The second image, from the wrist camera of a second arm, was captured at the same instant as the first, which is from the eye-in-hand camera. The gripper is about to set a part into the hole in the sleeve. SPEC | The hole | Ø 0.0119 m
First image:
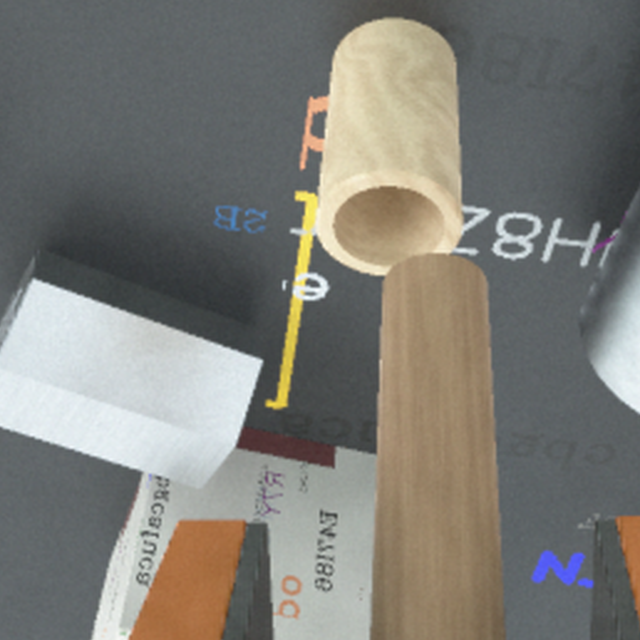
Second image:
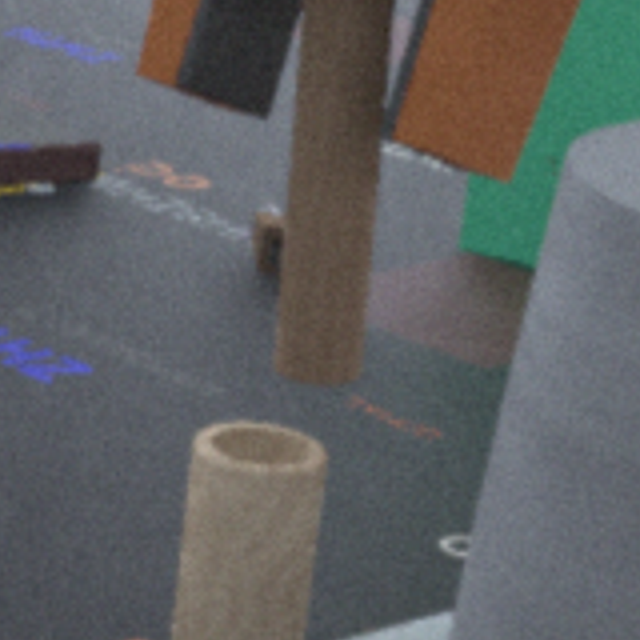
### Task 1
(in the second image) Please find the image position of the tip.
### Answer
[317, 368]
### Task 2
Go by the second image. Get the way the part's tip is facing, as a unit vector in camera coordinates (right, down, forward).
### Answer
[-0.03, 0.93, 0.36]
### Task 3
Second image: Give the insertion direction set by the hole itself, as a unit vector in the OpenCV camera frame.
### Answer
[-0.08, 0.95, 0.30]
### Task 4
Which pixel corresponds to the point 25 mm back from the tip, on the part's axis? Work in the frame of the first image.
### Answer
[437, 547]
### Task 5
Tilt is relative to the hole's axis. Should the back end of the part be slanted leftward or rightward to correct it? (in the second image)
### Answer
It should be slanted rightward.
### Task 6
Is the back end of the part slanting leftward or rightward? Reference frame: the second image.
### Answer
It slants leftward.
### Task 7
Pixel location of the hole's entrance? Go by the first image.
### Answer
[389, 227]
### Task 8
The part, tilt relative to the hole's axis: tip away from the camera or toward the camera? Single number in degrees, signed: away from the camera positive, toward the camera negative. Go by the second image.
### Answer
3.4
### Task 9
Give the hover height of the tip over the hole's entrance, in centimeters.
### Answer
1.0 cm
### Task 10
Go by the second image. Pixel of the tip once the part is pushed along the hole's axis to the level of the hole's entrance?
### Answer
[306, 452]
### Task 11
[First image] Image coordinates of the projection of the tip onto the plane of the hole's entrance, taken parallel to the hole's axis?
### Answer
[434, 209]
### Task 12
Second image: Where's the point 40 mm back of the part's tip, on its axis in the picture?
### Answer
[346, 29]
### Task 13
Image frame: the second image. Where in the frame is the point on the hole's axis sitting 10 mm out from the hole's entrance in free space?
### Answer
[270, 365]
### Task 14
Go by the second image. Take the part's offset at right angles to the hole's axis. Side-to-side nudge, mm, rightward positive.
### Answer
-5 mm
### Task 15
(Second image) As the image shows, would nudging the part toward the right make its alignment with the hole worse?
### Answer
Yes
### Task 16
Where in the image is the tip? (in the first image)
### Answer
[435, 286]
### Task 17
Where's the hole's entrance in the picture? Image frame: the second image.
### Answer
[260, 445]
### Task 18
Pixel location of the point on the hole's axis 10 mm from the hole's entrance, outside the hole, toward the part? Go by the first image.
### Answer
[386, 302]
